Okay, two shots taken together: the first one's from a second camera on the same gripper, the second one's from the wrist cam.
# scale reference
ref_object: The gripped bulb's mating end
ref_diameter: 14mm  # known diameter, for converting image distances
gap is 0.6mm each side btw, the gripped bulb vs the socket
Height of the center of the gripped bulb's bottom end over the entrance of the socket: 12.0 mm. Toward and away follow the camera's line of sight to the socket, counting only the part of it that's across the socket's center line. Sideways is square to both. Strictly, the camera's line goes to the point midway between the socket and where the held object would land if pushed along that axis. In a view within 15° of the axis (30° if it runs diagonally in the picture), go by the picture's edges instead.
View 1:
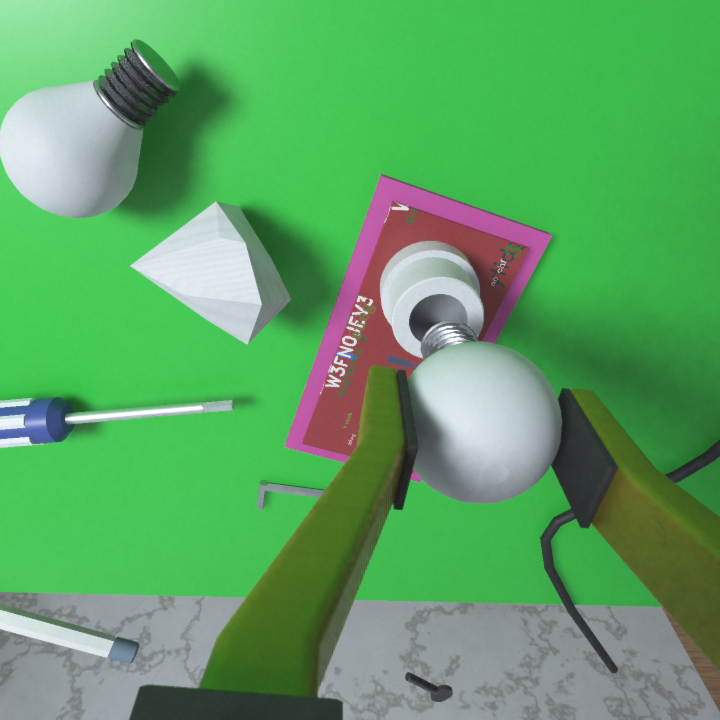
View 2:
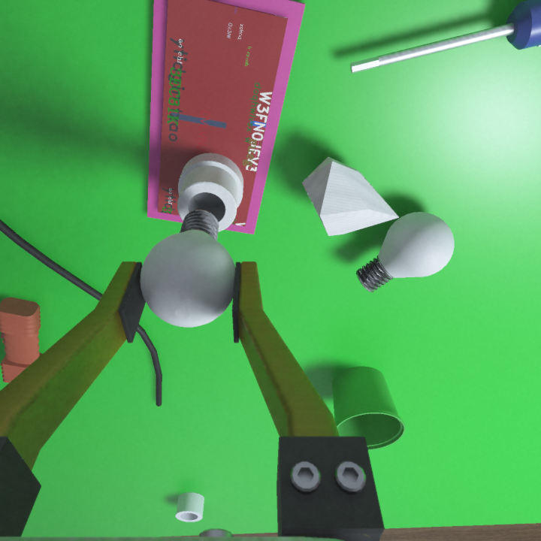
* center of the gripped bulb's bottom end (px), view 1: (448, 344)
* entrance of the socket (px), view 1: (438, 320)
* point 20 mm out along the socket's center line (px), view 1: (450, 359)
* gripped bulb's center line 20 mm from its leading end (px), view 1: (464, 388)
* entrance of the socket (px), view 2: (206, 209)
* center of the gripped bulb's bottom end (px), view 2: (201, 224)
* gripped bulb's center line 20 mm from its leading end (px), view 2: (194, 256)
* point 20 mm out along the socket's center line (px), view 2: (201, 236)
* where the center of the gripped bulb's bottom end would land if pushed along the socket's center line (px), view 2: (204, 208)
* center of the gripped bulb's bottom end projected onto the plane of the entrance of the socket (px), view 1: (441, 322)
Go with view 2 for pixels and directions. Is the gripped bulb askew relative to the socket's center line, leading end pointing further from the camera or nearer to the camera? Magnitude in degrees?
nearer, 1°
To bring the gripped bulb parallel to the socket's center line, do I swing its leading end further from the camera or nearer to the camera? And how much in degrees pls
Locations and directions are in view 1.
nearer, 1°
